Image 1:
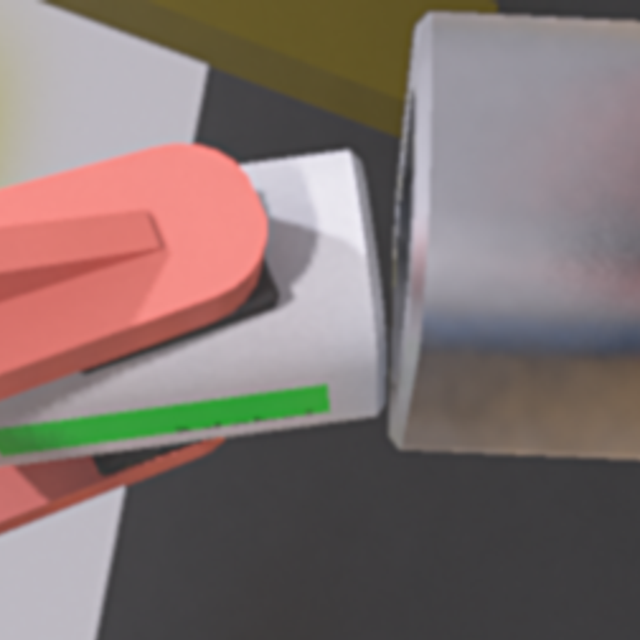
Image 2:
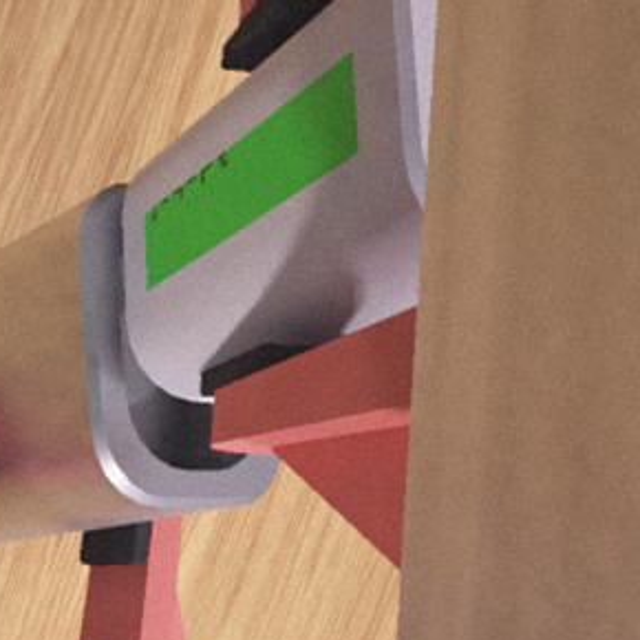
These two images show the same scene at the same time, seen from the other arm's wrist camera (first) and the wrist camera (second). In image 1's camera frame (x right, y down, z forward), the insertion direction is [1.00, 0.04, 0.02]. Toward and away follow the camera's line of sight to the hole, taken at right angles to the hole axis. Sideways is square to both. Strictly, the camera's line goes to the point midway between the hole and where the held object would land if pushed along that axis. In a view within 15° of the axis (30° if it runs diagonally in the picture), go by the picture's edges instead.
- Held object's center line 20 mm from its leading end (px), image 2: (325, 202)
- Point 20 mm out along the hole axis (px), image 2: (345, 293)
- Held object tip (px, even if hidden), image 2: (198, 281)
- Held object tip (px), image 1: (371, 290)

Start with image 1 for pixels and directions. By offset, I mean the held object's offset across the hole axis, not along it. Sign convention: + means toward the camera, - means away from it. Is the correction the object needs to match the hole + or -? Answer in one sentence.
The correction is +.

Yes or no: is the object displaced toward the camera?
No
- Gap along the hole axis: 2.3 mm
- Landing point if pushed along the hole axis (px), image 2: (183, 287)
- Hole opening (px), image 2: (191, 345)
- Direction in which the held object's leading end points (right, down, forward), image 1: [0.99, -0.14, 0.01]

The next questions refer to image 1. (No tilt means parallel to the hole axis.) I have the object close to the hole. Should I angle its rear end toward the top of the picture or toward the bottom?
Top

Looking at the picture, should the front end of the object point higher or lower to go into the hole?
lower
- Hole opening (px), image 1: (402, 250)

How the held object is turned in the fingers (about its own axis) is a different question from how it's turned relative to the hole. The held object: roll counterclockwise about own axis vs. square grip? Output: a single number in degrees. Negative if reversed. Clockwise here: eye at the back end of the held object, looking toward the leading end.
1
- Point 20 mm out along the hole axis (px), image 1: (161, 239)
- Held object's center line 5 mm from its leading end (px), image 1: (315, 298)

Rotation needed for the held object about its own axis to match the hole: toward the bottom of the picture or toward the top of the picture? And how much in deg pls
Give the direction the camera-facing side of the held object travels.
Up, 4 degrees
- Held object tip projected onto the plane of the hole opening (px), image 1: (397, 291)

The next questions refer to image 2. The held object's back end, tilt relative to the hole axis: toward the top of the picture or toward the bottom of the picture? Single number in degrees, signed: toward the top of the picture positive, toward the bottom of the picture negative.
6
